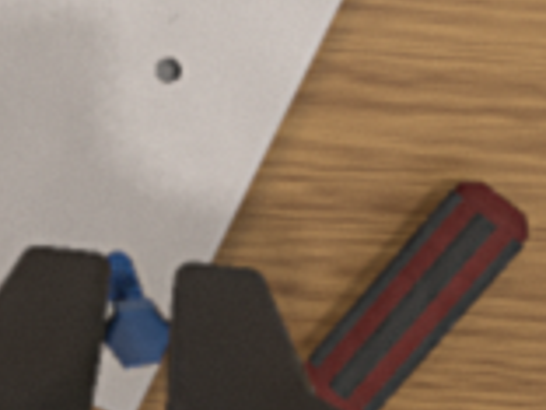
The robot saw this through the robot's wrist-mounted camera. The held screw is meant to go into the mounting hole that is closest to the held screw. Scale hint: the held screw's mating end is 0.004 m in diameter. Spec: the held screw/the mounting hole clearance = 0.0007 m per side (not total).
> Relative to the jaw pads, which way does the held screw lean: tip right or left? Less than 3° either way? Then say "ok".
Left

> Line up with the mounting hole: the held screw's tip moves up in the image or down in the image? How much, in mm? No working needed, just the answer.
10.4 mm up

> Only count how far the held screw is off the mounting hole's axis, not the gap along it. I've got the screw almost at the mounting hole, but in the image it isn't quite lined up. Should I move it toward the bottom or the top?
top
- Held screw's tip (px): (116, 265)
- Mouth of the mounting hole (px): (168, 70)
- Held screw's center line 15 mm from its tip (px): (133, 318)
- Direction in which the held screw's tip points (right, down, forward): [-0.12, -0.19, 0.97]
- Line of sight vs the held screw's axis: 23°
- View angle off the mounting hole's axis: 9°
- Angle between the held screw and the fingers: 10°

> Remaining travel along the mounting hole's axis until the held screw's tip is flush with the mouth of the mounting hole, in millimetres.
Can't tell exactly when looking along the axis: about 73 to 94 mm. A look from the side would settle it.
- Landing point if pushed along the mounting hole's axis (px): (140, 121)
